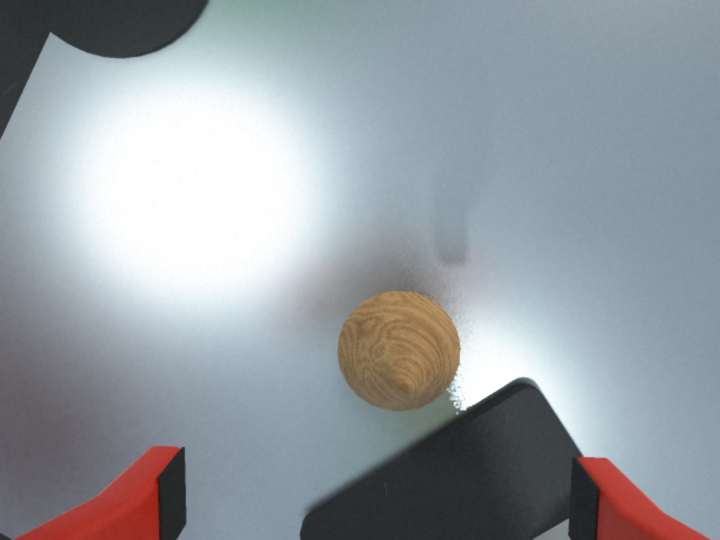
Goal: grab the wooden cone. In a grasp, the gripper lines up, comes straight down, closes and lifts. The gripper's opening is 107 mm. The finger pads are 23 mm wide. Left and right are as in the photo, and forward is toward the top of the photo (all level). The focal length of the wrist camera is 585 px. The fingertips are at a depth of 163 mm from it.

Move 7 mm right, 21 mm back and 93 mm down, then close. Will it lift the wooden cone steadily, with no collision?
No

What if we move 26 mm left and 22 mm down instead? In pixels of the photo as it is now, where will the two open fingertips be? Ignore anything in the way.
(129, 450) and (464, 459)

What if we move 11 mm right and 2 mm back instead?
(223, 492) and (608, 503)
